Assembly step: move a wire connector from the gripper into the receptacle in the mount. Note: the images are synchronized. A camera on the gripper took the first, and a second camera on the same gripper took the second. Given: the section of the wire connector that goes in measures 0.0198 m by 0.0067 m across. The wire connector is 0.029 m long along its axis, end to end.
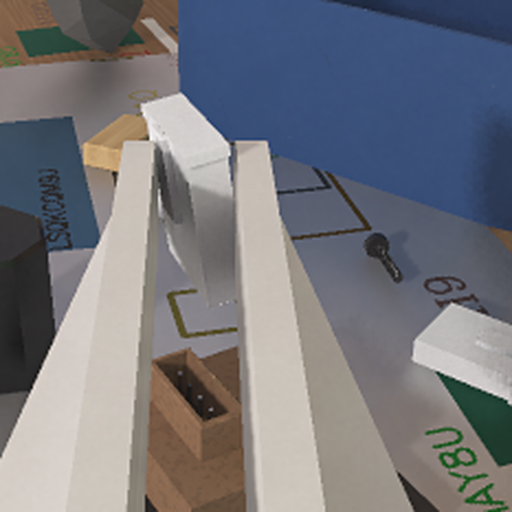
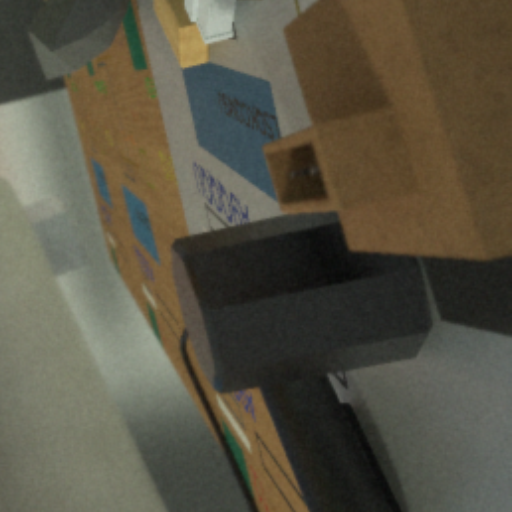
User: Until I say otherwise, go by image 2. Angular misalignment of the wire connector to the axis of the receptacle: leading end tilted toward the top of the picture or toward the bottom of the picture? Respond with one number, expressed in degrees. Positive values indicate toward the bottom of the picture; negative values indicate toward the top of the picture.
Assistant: -8
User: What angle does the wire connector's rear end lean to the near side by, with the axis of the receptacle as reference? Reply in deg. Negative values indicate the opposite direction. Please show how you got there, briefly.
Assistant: If it were straight, the wire connector would be seen about 88° from end-on
It's seen about 89° from end-on
Its rear end leans 89 - 88 = 1° to the far side, so its leading end points to the near side
Final answer: -1
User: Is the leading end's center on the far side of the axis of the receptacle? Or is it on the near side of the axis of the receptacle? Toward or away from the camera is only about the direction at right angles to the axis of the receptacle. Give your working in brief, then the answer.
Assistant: Image 2: leading end at (72, 225), receptacle at (294, 174)
Image 1: leading end at (206, 273), receptacle at (194, 385)
Let g be the gap along the axis, d the offset away from image 2's camera, and s the offset downward in image 2
s ≈ 0.1 mm
In image 2 it looks 26.1 mm out along the axis: 0.96 g + 0.27 d = 26.1
In image 1 it looks 2.2 mm across the axis (right is positive): -0.47 d - 0.88 s = 2.2
Solving: g = 28.6 mm, d = -4.9 mm
Final answer: near side
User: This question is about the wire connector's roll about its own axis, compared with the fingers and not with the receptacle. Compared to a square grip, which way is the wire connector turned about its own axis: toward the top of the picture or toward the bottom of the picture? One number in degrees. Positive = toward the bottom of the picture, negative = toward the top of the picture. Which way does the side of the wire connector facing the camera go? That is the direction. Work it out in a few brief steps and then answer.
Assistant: Across its leading end, its midline runs from (62, 201) to (82, 250)
Square in the fingers, that would run from (63, 203) to (81, 247)
So it's rolled about 20° toward the top of the picture
Final answer: -20
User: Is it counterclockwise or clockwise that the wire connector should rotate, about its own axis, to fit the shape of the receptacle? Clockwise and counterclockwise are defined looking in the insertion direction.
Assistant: counterclockwise
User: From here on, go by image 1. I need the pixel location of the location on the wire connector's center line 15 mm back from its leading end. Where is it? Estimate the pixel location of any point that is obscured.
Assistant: (195, 199)
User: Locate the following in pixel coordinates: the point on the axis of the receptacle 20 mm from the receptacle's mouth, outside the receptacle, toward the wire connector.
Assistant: (194, 299)
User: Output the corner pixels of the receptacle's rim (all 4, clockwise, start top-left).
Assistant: (154, 362), (186, 351), (238, 409), (203, 421)
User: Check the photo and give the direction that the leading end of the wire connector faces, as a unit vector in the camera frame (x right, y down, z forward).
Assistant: [0.14, 0.88, 0.46]
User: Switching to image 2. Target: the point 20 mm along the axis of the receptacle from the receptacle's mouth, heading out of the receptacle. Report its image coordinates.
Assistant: (135, 210)
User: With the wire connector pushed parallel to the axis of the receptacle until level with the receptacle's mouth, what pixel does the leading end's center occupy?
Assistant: (306, 172)
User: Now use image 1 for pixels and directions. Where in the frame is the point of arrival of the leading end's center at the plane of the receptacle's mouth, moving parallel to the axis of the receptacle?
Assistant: (206, 399)
